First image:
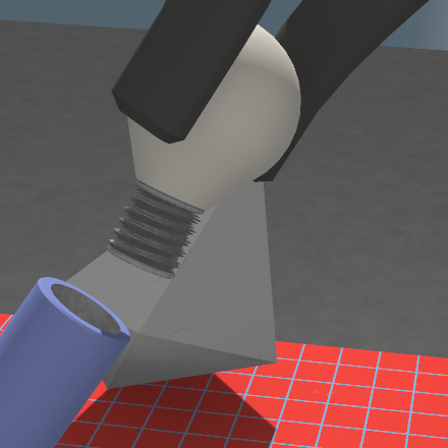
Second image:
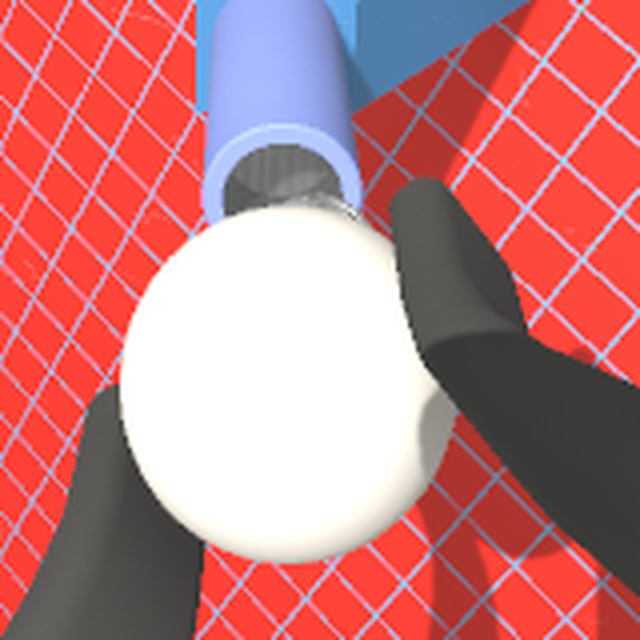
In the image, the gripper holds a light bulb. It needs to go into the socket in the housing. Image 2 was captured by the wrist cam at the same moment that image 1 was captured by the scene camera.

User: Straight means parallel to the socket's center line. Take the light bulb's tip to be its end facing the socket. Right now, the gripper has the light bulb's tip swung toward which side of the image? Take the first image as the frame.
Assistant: Right
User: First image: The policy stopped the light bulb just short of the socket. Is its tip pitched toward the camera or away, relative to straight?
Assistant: Its tip is pitched toward the camera.
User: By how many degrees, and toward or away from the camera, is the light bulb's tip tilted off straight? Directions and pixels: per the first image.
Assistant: 6 degrees, toward the camera.
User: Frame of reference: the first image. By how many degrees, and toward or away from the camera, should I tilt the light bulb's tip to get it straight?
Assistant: 6 degrees, away from the camera.
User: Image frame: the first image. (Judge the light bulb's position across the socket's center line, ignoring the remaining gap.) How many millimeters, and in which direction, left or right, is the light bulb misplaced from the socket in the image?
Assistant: 3 mm, right
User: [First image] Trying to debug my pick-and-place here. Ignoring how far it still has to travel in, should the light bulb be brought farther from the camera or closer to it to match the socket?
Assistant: Closer
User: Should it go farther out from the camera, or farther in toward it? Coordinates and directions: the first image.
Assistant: Farther in toward the camera, 2 mm.
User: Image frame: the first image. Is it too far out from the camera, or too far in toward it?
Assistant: Too far out from the camera, 2 mm.
